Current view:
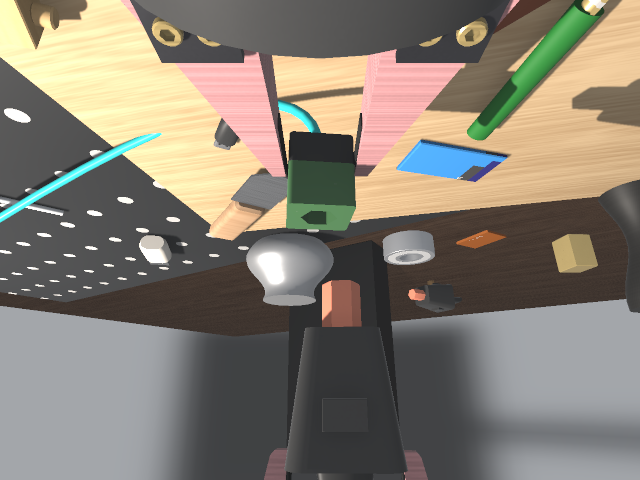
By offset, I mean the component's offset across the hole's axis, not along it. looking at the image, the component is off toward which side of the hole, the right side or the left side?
the right side
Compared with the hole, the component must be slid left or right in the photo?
Left
